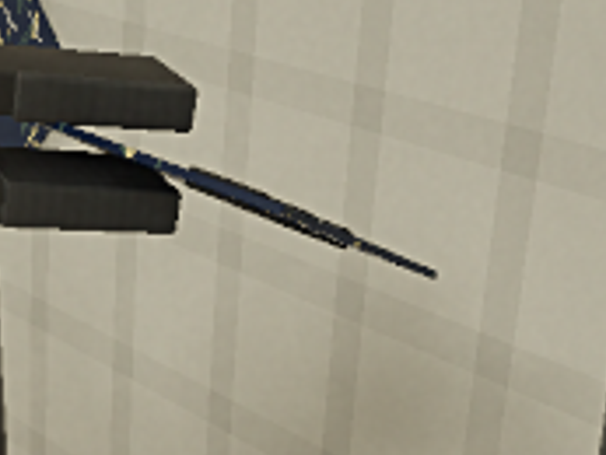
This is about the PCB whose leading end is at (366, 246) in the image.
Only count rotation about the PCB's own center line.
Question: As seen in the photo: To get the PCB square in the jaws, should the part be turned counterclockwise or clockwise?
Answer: Counterclockwise
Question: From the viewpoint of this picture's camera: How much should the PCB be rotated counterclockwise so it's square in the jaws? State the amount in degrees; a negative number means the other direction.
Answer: +20
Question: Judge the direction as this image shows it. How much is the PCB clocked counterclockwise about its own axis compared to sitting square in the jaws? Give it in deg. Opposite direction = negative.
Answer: -20
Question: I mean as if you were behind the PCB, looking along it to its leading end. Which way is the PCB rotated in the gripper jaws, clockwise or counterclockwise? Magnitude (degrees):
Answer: 20° counterclockwise
